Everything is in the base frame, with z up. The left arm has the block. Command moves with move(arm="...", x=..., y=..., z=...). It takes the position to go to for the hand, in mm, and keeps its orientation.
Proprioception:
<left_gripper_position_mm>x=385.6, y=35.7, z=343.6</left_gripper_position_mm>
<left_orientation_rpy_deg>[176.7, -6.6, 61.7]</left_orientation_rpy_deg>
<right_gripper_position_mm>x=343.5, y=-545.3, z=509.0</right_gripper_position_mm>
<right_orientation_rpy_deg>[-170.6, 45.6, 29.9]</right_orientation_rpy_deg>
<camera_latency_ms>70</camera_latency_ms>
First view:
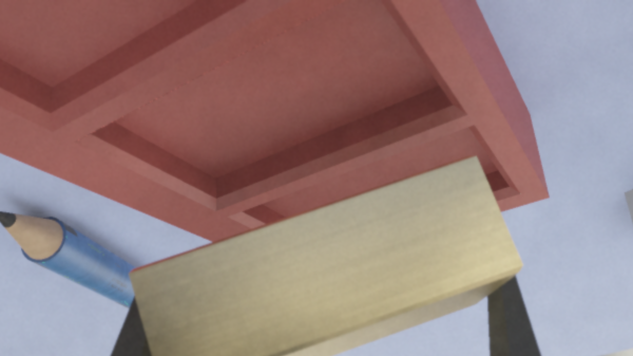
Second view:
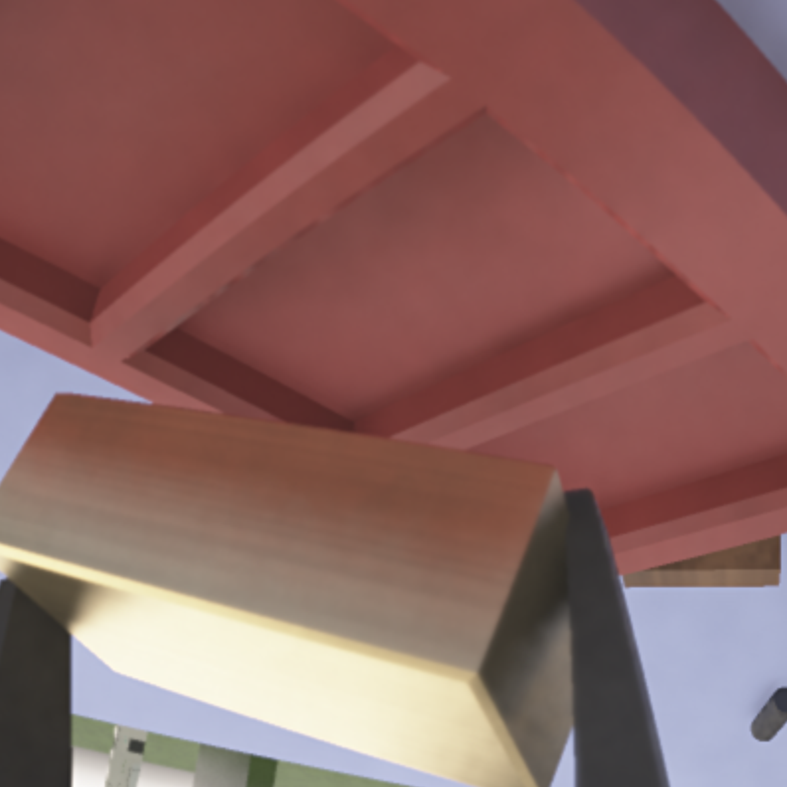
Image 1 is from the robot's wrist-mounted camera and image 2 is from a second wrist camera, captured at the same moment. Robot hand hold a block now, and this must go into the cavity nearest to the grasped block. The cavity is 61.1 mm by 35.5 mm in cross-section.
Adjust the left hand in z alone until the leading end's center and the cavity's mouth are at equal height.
move(arm="left", x=385.6, y=35.7, z=320.7)
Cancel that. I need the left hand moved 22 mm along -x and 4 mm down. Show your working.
Now at x=385.6, y=35.7, z=343.6
Move by x=-22.0, y=0.0, z=-4.0
x: 385.6 - 22.0 = 363.6
y: 35.7 + 0.0 = 35.7
z: 343.6 - 4.0 = 339.6
=> move(arm="left", x=363.6, y=35.7, z=339.6)
